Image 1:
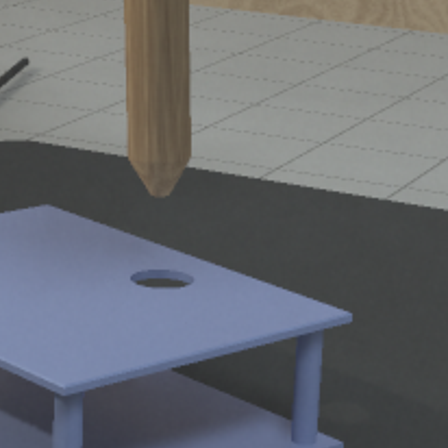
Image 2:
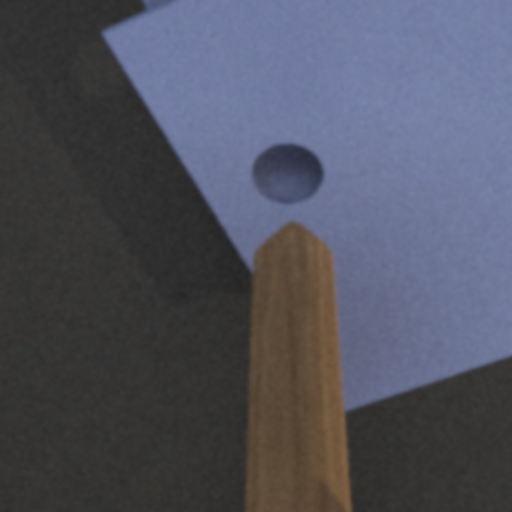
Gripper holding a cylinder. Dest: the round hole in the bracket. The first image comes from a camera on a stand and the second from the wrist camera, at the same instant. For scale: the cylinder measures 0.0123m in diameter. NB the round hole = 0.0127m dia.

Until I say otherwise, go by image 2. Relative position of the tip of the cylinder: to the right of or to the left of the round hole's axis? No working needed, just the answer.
right

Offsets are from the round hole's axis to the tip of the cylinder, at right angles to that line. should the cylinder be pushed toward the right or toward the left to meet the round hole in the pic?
toward the left

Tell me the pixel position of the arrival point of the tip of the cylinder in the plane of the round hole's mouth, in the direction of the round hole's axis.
[294, 170]

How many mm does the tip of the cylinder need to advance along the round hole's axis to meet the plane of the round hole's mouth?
17.4 mm

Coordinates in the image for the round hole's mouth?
[287, 174]

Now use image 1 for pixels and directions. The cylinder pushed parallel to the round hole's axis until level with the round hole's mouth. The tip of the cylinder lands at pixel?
[157, 280]

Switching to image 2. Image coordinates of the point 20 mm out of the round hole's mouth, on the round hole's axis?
[285, 243]

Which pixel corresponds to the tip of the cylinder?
[292, 229]

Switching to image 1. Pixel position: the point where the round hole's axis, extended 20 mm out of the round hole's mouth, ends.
[165, 180]

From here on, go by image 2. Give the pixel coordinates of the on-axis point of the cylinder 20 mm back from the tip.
[294, 324]

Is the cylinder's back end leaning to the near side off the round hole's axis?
no

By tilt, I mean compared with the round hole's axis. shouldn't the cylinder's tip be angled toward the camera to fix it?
no

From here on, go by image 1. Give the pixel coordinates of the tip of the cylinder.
[160, 195]

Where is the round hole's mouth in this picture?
[162, 279]

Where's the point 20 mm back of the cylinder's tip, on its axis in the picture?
[158, 91]

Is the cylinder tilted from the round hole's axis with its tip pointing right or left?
right

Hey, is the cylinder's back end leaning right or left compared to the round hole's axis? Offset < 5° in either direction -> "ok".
ok
